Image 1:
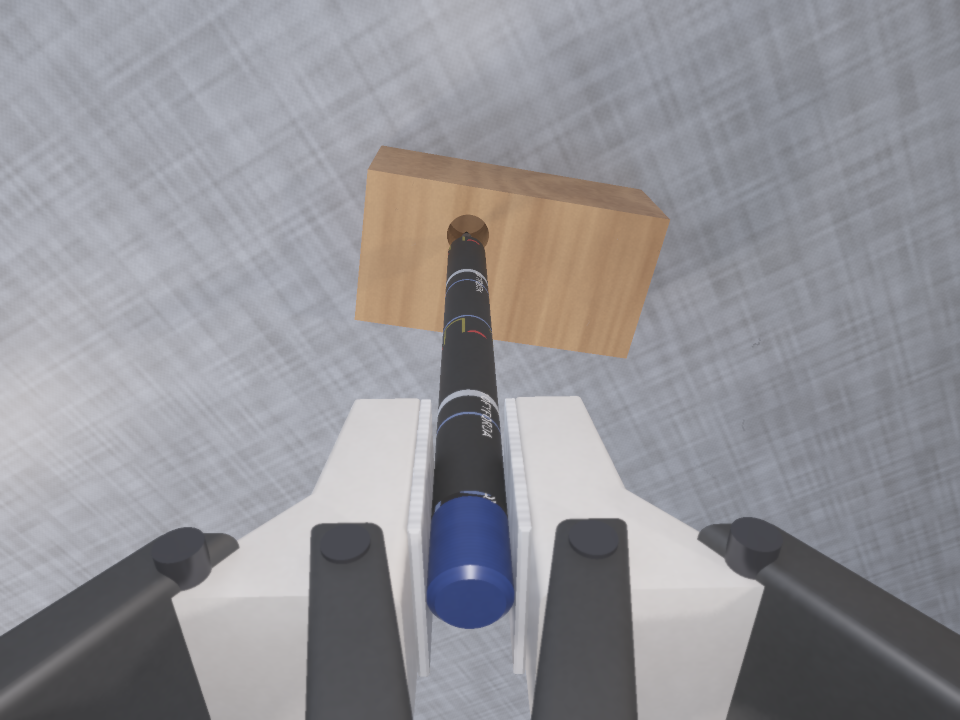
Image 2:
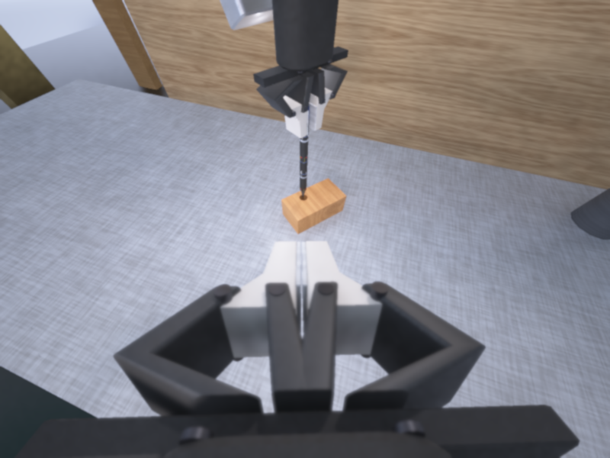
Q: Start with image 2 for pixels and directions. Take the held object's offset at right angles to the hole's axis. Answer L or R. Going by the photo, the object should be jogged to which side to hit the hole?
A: R
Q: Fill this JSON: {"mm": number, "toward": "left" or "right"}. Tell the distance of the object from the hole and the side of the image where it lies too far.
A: {"mm": 0.8, "toward": "left"}
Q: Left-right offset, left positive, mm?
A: 0.8 mm
